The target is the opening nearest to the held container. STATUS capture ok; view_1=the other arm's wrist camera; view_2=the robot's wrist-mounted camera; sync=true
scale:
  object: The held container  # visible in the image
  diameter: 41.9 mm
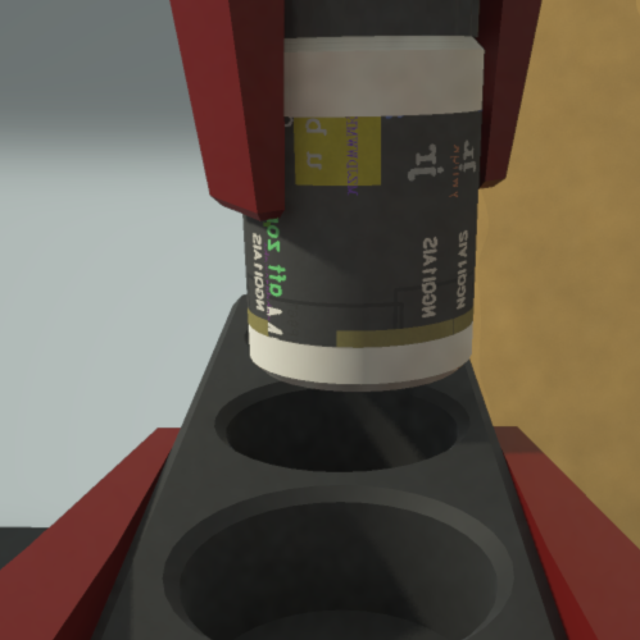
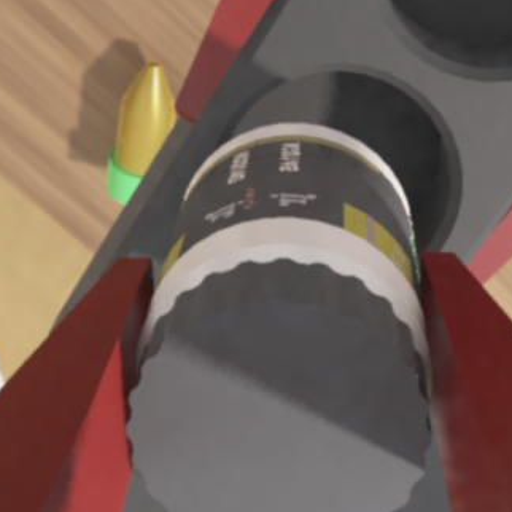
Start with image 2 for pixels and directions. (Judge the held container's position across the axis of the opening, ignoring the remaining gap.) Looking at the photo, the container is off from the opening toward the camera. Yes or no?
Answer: No
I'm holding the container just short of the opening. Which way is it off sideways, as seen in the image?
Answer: Left.
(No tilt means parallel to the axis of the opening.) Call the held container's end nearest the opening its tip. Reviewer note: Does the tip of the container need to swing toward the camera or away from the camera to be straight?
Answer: The tip needs to swing 2° away from the camera.
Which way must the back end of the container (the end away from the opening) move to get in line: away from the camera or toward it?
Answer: Toward it
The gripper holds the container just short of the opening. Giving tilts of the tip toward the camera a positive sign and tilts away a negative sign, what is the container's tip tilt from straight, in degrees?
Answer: +2°
